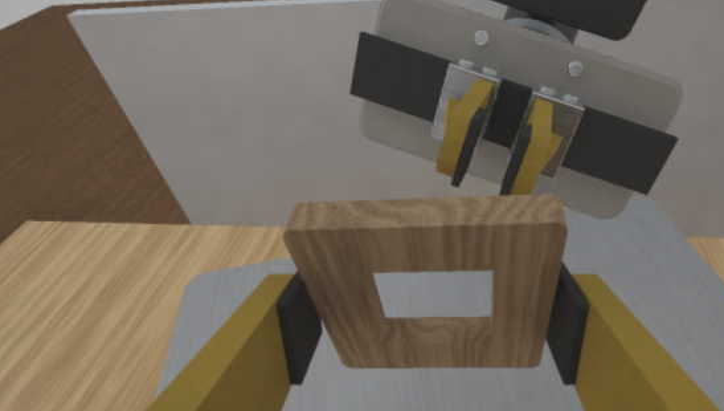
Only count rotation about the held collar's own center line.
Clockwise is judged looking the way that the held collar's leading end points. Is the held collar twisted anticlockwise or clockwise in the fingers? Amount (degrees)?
5 degrees anticlockwise
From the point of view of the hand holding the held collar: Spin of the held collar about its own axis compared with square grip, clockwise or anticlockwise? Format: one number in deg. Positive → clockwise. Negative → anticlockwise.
-5
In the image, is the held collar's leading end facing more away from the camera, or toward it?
Away
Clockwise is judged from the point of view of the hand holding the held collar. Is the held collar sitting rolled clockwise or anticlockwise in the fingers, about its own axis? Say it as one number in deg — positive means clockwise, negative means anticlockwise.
-5
